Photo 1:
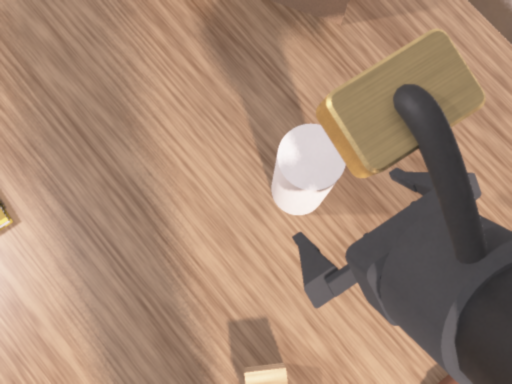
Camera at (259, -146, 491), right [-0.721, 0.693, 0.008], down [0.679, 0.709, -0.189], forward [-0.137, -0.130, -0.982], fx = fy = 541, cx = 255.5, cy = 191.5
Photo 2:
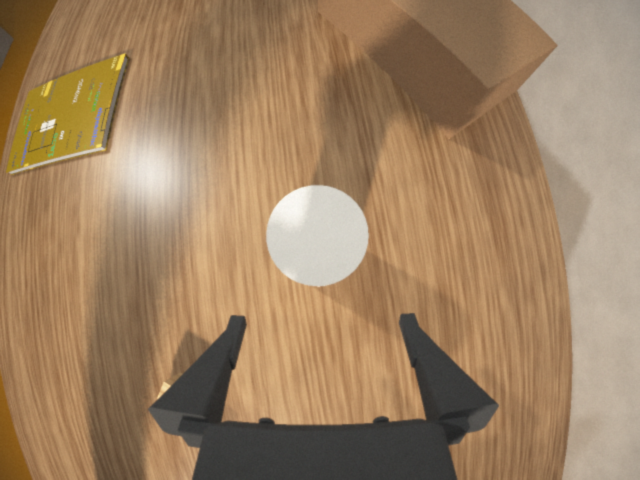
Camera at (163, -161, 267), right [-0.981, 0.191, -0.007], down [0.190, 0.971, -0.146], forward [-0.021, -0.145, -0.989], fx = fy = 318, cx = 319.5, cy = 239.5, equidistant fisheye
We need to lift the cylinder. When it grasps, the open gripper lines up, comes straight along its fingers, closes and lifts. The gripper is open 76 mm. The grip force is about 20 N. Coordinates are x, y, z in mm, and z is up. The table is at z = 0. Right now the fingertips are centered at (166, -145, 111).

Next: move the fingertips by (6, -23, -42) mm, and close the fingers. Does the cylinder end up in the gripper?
No

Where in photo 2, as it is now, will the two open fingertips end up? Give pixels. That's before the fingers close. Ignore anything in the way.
(246, 279) and (366, 278)

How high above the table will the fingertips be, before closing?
70 mm
